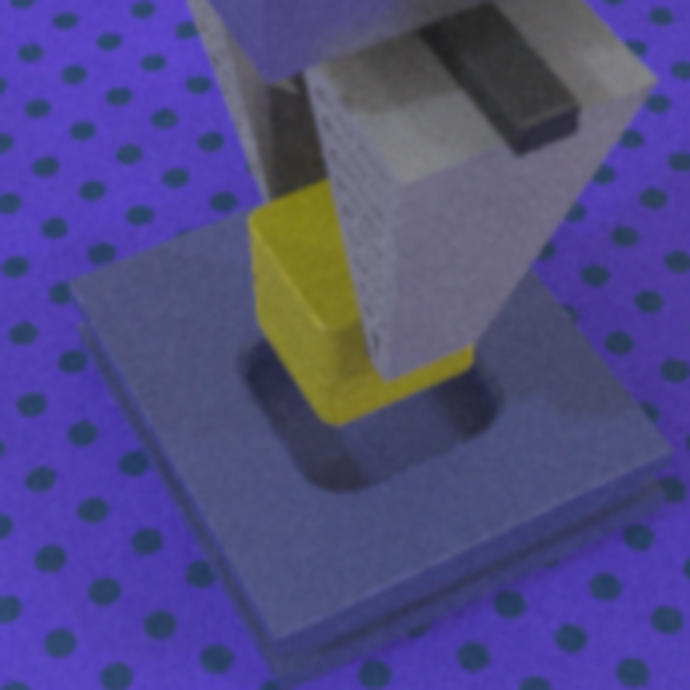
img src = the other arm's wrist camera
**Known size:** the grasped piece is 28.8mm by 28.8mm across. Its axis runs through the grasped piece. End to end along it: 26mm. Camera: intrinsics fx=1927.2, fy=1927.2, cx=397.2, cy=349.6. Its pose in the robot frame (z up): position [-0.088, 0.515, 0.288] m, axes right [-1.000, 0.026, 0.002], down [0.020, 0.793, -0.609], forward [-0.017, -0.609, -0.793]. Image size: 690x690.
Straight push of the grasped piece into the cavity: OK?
Yes. It's lined up and straight, so slide it straight in.
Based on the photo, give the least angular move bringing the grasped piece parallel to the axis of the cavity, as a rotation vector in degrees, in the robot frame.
[0, 0, 0]
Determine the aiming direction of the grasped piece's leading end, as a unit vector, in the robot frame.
[0.00, 0.00, -1.00]
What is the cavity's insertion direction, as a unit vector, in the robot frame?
[0.00, 0.00, -1.00]
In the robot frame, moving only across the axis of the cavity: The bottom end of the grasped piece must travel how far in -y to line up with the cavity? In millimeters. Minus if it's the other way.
-0.1
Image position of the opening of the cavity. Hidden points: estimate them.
x=369, y=380
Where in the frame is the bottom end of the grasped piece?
x=364, y=338
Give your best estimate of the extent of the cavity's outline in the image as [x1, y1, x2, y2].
[229, 271, 512, 500]
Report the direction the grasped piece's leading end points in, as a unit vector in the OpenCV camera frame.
[0.00, 0.61, 0.79]
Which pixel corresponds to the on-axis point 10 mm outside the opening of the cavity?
x=368, y=345
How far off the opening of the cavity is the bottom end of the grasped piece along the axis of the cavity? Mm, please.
11.9 mm
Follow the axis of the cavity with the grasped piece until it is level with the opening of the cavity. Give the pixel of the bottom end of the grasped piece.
x=365, y=380
